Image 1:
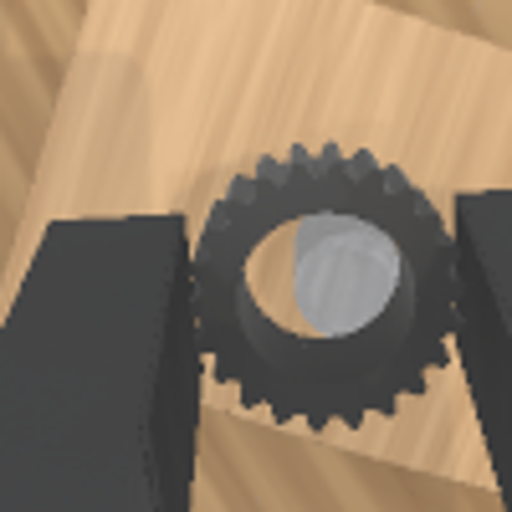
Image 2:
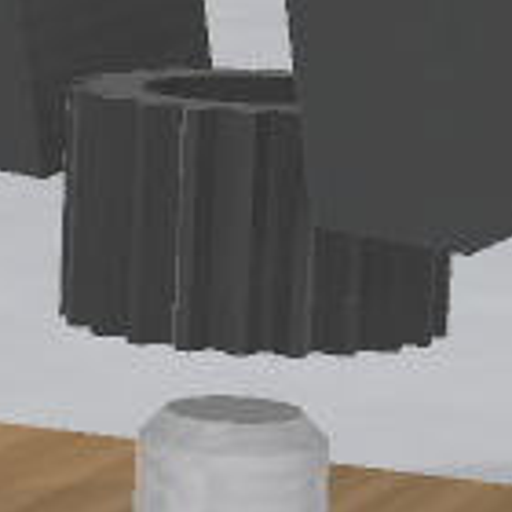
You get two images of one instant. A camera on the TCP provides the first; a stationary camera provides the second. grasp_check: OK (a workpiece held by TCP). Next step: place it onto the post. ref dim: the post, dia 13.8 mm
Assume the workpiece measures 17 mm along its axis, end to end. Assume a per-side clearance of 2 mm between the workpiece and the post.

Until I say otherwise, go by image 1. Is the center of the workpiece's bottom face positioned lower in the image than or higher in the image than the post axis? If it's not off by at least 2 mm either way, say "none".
Higher
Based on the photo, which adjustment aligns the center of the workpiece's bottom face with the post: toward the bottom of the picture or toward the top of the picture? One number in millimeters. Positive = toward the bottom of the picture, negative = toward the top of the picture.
5
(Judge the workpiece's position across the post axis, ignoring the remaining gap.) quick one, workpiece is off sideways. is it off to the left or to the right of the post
to the left
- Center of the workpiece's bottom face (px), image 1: [322, 263]
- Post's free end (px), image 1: [352, 291]
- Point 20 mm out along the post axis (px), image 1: [362, 338]
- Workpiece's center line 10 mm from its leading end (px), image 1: [324, 283]
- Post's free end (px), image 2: [233, 409]
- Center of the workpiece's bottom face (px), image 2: [252, 321]
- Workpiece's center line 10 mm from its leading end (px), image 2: [258, 186]
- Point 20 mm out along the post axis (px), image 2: [245, 134]
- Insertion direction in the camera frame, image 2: [-0.01, 0.99, 0.16]
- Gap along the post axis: 5 mm
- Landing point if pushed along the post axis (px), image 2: [249, 394]
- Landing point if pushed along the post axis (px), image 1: [320, 253]
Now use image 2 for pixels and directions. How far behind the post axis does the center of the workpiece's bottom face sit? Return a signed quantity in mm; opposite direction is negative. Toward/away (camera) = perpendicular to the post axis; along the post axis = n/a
6
